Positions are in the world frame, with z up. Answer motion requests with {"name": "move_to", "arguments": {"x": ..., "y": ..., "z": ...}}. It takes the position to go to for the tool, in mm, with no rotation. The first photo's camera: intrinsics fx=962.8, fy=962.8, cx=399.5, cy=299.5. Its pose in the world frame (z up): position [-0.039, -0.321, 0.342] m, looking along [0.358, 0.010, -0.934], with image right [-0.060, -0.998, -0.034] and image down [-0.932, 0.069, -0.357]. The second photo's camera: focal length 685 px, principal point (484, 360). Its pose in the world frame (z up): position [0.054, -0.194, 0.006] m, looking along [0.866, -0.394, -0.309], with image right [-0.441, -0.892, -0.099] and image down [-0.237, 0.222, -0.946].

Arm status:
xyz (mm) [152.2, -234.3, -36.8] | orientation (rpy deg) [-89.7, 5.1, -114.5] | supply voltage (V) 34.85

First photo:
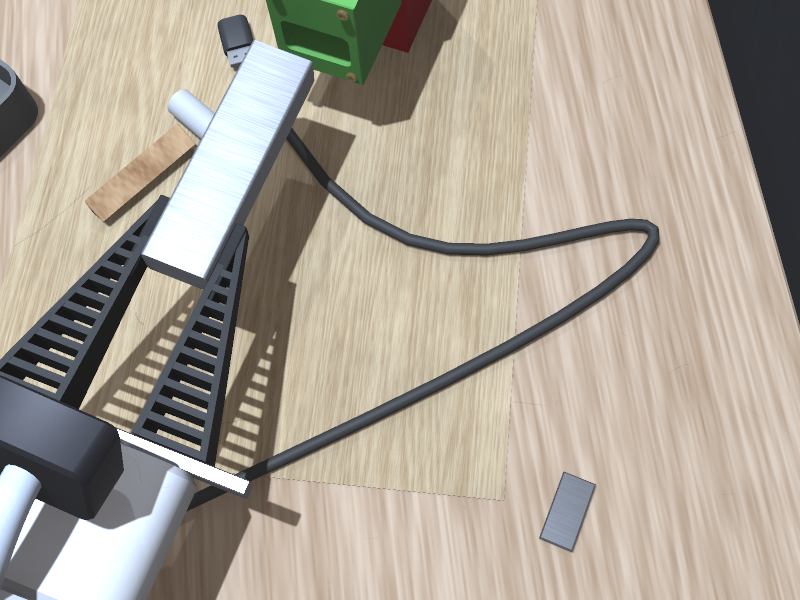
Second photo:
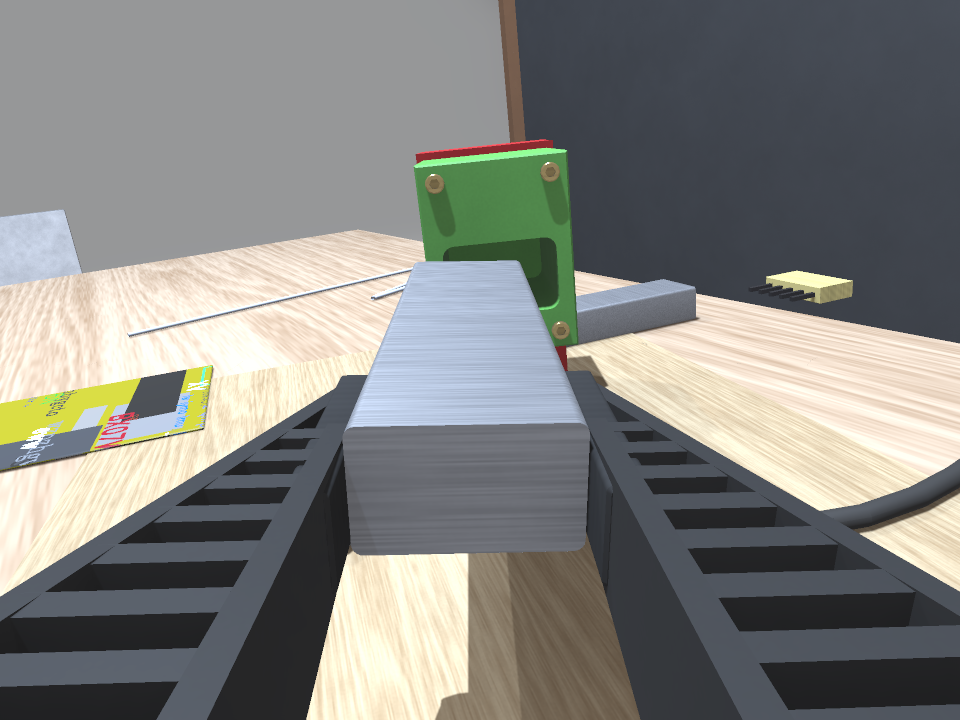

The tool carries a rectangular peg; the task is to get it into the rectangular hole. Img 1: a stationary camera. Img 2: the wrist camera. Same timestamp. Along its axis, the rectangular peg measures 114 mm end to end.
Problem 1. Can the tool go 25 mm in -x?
{"name": "move_to", "arguments": {"x": 127.2, "y": -234.3, "z": -36.8}}
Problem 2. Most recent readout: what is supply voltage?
34.85 V
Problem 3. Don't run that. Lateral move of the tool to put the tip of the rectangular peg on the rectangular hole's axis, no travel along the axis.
{"name": "move_to", "arguments": {"x": 147.8, "y": -243.9, "z": -36.5}}
